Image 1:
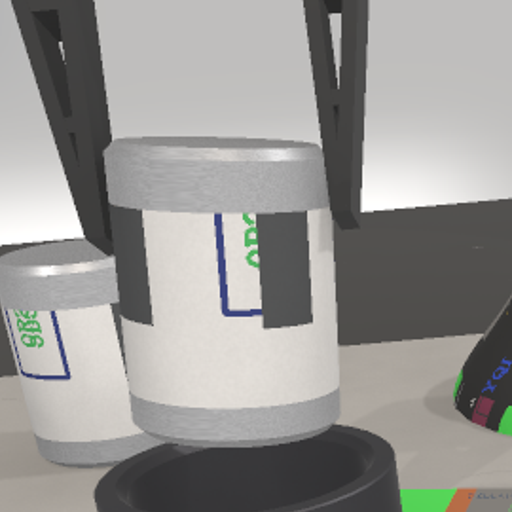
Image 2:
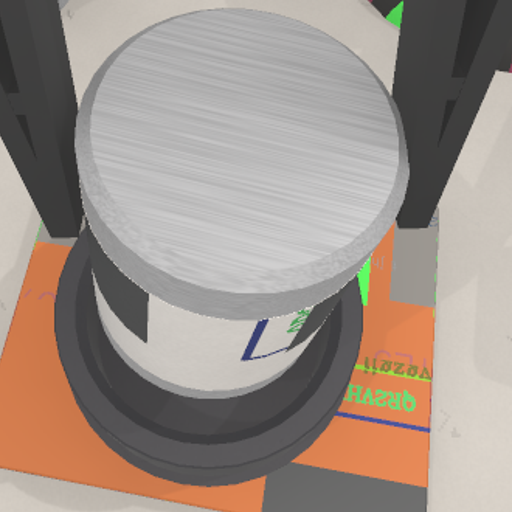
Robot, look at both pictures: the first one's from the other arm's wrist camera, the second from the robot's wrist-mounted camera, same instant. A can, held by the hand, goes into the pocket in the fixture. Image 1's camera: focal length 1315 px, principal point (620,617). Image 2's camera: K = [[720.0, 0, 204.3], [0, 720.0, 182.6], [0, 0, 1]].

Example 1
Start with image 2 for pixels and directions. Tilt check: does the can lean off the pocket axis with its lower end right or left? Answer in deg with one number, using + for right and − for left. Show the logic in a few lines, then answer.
Lower end at (207,289)
50 mm back along its center line: (240,153)
If it were straight, that would be at (205,174)
The difference has a component of 35.0 px right
At about 7.63 px/mm, that's 35.0 / 7.63 = 4.6 mm
Its rear end leans asin(4.6 / 50) = 5° that way, so its lower end points left
So: -5

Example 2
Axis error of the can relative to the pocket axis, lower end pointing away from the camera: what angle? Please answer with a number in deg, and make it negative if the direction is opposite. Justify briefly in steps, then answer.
Lower end at (207,289)
50 mm back along its center line: (240,153)
If it were straight, that would be at (205,174)
The difference has a component of 21.3 px farther from the camera
At about 6.8 px/mm, that's 21.3 / 6.8 = 3.1 mm
Its rear end leans asin(3.1 / 50) = 4° that way, so its lower end points closer to the camera
So: -4
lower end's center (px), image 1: (239,423)
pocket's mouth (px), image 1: (247,468)
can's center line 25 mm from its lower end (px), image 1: (230,304)
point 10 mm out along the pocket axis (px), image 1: (239,423)
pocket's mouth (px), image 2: (208,303)
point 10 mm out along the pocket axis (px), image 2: (208,288)
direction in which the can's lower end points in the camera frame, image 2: [-0.08, 0.49, 0.87]
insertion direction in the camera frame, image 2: [0.01, 0.43, 0.90]
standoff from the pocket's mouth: 10.1 mm
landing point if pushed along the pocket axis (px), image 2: (208,303)
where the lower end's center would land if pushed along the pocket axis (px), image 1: (247,468)

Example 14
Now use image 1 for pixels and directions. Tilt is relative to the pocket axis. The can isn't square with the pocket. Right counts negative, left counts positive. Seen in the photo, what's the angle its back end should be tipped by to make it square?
6°

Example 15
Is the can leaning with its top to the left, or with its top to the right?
Top to the right
